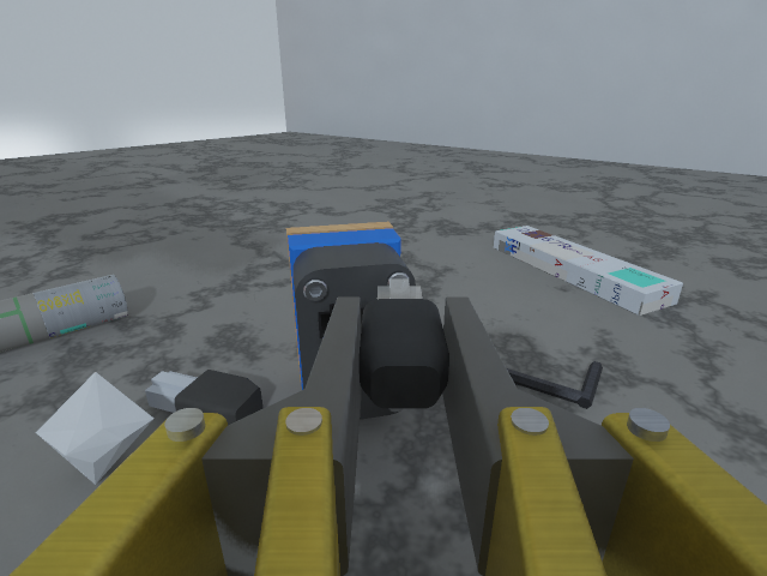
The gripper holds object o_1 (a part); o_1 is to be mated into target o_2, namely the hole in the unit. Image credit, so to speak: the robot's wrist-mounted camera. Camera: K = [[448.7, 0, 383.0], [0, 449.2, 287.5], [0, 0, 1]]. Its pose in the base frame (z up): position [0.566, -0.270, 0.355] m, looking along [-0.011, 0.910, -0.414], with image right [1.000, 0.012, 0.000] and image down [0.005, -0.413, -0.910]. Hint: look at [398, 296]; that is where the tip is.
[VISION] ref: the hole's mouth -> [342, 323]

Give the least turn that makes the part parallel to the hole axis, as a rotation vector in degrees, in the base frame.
[0, 0, 13]
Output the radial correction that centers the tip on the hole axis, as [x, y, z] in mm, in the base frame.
[-14.8, -3.5, -9.1]
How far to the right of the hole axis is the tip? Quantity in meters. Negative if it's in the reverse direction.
0.017
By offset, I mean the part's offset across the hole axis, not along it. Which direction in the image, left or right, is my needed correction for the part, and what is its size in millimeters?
Left, 17 mm
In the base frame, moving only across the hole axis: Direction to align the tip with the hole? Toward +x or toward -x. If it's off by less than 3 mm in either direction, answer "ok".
-x
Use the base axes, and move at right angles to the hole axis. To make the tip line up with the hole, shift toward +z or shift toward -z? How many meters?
-z, 0.009 m
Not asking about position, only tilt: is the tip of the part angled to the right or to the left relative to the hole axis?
Right
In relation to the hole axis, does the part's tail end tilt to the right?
No
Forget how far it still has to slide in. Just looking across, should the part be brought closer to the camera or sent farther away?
farther away
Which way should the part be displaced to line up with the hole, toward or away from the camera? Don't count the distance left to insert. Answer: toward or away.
away
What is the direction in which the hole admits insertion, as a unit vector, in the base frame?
[-0.23, 0.97, 0.00]
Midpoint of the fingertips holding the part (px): [402, 341]
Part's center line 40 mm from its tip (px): [405, 386]
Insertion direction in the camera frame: [-0.22, -0.40, 0.89]
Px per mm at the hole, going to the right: 3.5
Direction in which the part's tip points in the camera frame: [0.00, -0.41, 0.91]
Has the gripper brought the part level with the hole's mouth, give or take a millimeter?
No
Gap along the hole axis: 0.005 m
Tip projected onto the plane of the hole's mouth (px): [394, 289]
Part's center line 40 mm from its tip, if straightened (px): [449, 383]
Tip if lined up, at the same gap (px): [344, 332]
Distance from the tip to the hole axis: 0.018 m
